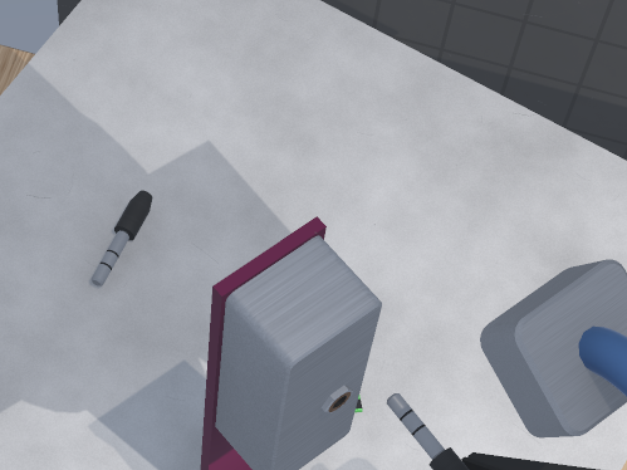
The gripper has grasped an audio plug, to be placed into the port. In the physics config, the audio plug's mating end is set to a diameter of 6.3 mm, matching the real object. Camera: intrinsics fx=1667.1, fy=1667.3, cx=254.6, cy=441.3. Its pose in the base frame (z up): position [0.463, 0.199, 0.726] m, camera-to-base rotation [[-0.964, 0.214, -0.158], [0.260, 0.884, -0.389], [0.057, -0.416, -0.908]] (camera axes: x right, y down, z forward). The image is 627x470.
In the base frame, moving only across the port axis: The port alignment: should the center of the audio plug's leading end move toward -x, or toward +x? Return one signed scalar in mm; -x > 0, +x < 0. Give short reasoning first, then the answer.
Move to the right ≈ -15.9 mm, along [-0.85, -0.37, 0.38]
Move away from the viewer ≈ -29.7 mm, along [-0.35, -0.15, -0.92]
x: -15.9 × -0.85 + -29.7 × -0.35 = 23.9 mm
Answer: -23.9
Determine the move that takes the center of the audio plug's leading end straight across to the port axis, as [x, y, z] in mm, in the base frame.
[23.8, 10.5, 21.4]
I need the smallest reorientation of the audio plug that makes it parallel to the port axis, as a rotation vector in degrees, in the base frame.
[4, 2, 1]
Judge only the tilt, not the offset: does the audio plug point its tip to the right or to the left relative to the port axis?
Right
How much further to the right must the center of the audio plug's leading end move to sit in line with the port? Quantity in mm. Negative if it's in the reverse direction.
-15.9
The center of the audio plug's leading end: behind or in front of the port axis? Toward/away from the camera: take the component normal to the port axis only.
Behind
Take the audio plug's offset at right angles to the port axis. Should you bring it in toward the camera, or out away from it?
In toward the camera
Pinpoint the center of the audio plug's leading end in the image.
(391, 396)
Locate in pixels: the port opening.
(339, 402)
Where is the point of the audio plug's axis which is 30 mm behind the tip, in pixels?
(440, 456)
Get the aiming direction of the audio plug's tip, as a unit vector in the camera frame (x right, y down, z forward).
[-0.60, -0.77, 0.22]
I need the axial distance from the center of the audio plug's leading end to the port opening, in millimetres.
3.8 mm
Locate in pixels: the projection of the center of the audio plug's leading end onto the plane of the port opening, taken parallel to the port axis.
(385, 389)
